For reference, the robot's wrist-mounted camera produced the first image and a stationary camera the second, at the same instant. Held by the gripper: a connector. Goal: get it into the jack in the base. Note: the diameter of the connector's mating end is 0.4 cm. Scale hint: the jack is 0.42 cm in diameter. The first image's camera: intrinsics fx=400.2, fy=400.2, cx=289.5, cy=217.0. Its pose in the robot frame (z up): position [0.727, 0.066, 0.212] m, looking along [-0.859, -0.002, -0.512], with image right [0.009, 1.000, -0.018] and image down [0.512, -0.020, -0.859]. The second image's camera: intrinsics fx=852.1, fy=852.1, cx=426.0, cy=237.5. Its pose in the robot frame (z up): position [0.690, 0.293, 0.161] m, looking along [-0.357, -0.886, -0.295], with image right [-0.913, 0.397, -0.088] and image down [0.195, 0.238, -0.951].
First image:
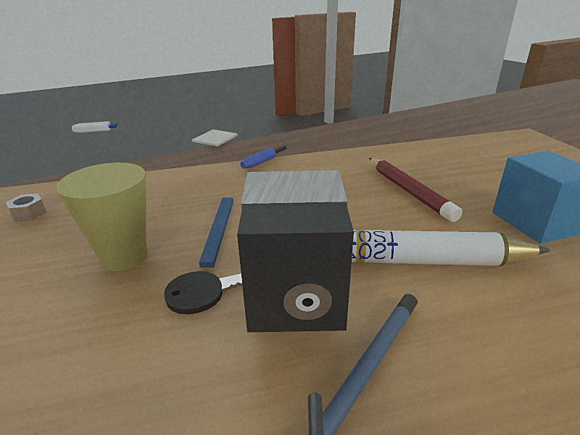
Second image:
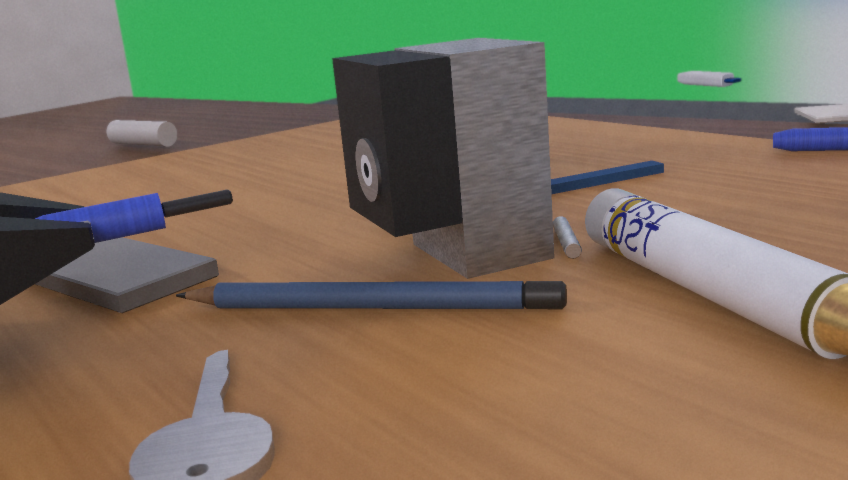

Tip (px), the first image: [314, 395]
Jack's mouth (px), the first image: [307, 302]
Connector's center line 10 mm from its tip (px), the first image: [316, 430]
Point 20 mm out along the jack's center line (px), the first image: [310, 345]
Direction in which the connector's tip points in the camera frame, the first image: [0.01, -0.54, 0.84]
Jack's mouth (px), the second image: [366, 170]
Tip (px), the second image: [231, 196]
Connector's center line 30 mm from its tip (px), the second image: [112, 220]
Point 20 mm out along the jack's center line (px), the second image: [297, 182]
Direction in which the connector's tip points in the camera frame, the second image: [0.92, -0.22, 0.33]
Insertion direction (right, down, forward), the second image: [0.91, -0.19, 0.36]
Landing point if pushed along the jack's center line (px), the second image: [366, 172]
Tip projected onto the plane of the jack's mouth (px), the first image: [308, 303]
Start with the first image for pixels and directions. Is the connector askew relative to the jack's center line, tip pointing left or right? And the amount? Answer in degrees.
Right, 1.3 degrees
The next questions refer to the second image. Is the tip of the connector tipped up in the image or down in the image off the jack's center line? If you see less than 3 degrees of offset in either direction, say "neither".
neither
